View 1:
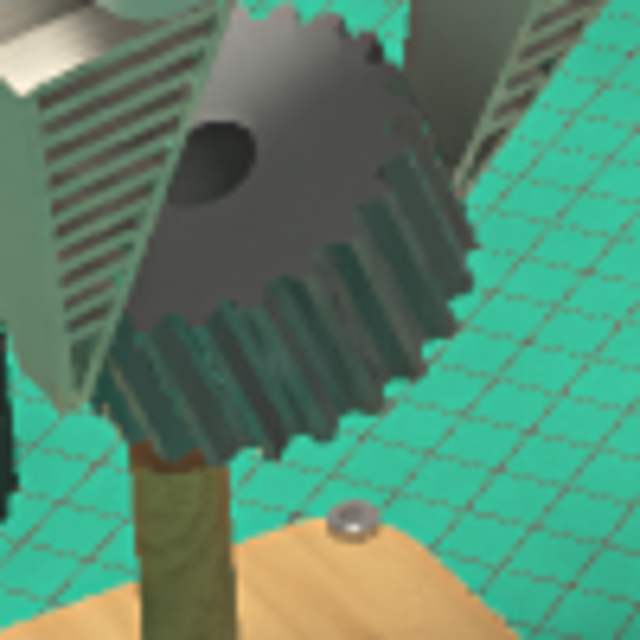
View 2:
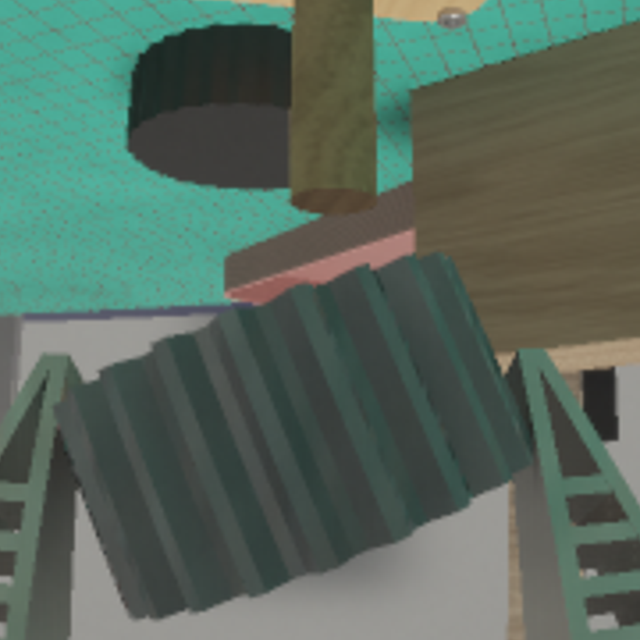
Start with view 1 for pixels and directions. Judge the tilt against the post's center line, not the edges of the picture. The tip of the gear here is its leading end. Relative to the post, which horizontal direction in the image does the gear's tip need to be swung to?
Left
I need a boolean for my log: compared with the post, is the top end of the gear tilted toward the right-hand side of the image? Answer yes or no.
no
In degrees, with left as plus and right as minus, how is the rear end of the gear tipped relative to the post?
+18°
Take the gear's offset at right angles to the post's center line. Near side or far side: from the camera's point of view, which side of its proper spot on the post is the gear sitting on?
Near side
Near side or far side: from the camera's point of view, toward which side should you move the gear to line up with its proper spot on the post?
Far side
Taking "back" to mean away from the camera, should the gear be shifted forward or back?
back
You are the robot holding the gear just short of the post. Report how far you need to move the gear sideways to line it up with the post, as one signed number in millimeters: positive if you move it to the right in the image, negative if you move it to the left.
-10 mm
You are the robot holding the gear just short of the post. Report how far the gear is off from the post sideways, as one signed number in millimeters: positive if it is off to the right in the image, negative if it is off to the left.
+10 mm
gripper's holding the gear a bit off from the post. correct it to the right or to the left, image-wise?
to the left
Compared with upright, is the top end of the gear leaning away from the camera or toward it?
toward
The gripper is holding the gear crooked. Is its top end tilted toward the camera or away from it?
toward
